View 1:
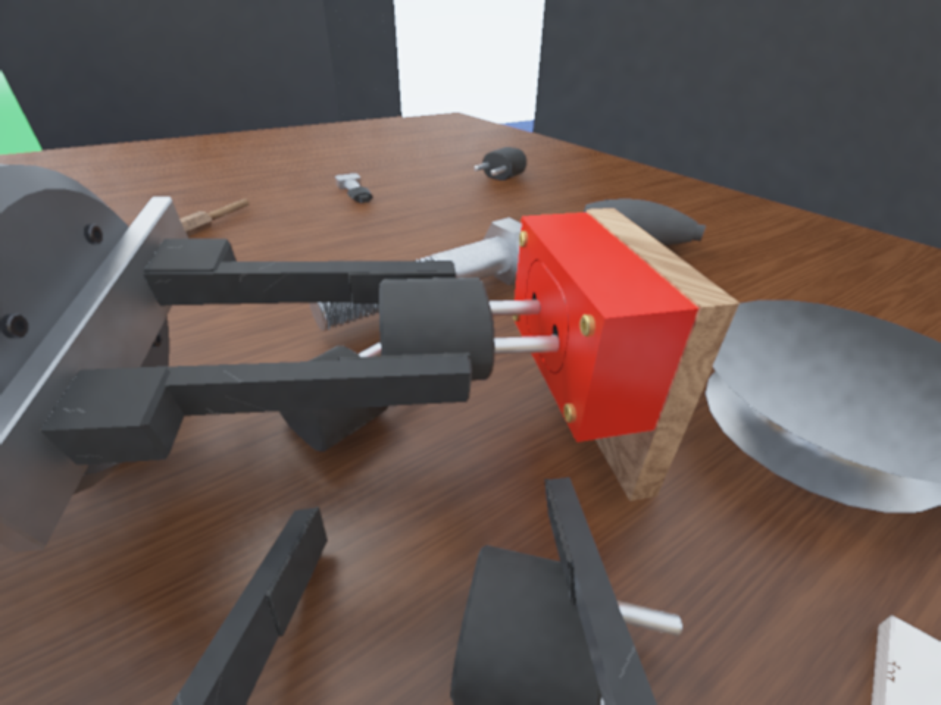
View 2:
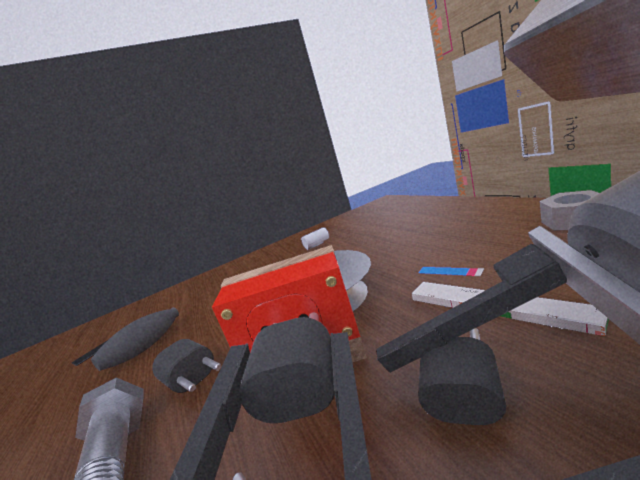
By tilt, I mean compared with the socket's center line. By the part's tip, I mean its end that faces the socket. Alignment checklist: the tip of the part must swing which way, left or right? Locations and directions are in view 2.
left
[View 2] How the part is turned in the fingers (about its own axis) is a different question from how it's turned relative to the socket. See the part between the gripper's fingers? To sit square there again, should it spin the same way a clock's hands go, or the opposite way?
It should spin the same way as a clock's hands, by 8°.
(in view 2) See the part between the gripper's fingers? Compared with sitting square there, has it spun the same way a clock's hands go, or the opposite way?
It has spun the opposite way to a clock's hands, by 8°.
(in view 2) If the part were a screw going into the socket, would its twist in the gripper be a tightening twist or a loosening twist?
It would be a loosening twist of 8 degrees.
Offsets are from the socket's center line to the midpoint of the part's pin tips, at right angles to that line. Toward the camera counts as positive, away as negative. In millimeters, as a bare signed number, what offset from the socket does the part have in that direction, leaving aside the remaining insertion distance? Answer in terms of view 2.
2.0
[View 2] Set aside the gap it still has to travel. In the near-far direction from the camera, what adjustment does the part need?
Move it farther from the camera.
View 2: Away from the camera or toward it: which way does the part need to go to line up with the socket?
away
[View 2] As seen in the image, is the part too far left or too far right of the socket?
Too far right
